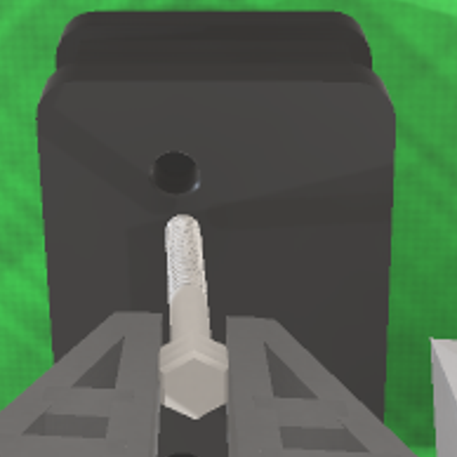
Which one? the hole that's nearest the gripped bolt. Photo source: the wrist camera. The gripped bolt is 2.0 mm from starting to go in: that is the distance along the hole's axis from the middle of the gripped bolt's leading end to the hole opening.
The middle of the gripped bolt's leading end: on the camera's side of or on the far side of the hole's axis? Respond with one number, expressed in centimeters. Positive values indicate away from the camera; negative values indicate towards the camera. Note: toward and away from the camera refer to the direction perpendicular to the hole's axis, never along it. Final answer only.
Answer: 0.56
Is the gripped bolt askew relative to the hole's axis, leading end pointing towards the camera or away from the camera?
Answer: away
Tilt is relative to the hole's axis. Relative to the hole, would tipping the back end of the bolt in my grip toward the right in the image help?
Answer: No
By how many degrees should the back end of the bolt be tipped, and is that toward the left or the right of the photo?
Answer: 4°, toward the left.
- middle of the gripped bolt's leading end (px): (182, 229)
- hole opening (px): (174, 175)
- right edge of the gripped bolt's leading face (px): (200, 229)
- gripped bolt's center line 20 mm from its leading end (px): (193, 373)
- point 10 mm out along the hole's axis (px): (172, 237)
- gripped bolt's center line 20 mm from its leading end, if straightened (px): (178, 384)
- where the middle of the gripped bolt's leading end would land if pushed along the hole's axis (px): (183, 217)
